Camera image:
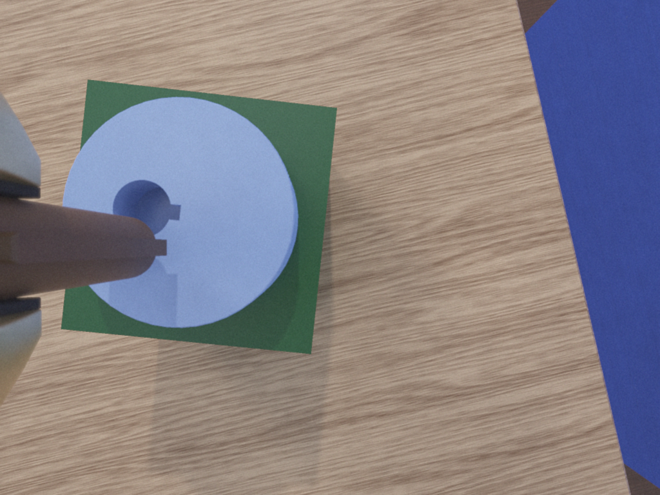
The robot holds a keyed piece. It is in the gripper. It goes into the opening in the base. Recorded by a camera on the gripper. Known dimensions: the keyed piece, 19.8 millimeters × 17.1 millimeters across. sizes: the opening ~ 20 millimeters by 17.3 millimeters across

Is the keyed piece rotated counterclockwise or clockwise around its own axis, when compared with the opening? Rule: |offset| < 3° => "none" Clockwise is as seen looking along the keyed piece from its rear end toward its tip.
counterclockwise

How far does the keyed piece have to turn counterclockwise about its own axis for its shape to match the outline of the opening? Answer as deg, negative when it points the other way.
-6

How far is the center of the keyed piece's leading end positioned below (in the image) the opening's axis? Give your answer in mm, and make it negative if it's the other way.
12

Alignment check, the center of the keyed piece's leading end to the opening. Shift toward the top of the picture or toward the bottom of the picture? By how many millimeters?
12 mm up

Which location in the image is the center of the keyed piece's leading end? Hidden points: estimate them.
(126,247)

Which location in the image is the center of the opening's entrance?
(141,208)

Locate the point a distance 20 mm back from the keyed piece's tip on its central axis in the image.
(92,247)

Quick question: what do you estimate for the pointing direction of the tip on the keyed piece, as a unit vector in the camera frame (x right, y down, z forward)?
[-0.03, 0.00, 1.00]

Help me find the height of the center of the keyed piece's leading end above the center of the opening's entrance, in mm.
10

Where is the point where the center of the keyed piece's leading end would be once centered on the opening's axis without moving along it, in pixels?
(128,205)

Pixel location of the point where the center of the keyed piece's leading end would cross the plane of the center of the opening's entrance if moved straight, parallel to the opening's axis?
(140,247)

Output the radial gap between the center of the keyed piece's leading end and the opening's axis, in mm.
12
